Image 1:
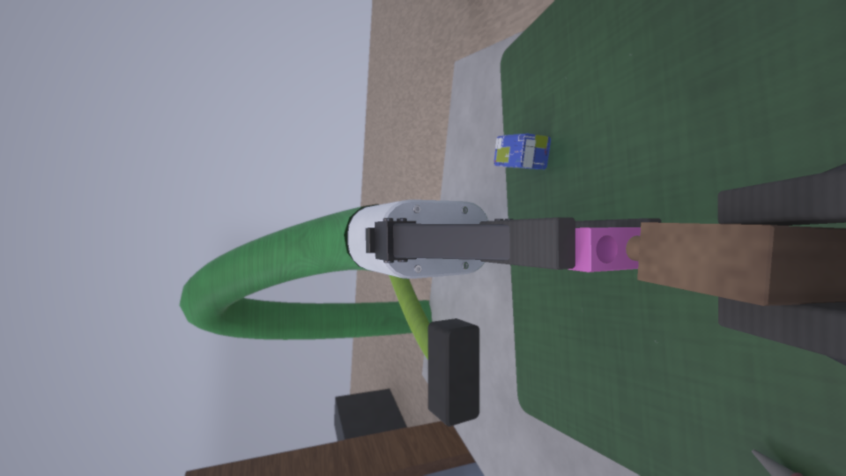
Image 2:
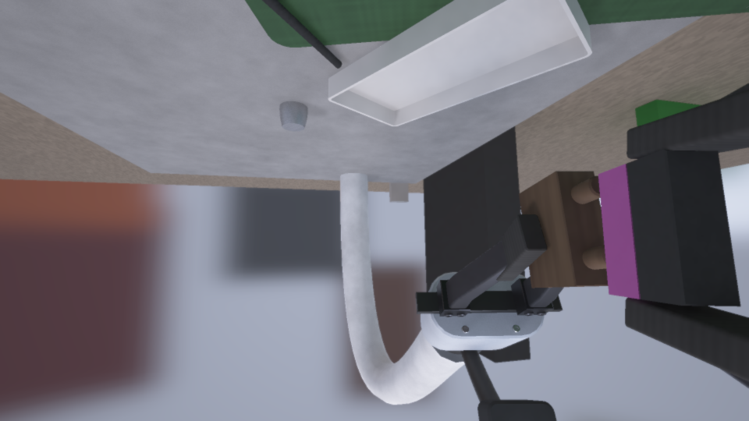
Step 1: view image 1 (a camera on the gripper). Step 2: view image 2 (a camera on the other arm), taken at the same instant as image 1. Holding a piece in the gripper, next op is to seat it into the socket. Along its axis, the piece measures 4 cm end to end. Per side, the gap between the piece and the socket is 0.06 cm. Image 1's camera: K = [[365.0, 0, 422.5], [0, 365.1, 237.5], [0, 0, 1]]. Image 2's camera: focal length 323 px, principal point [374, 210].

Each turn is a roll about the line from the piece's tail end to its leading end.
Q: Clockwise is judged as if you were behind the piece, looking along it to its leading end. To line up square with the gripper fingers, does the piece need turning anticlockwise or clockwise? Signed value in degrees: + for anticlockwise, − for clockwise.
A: 0
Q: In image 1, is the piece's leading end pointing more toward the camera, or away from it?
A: Away
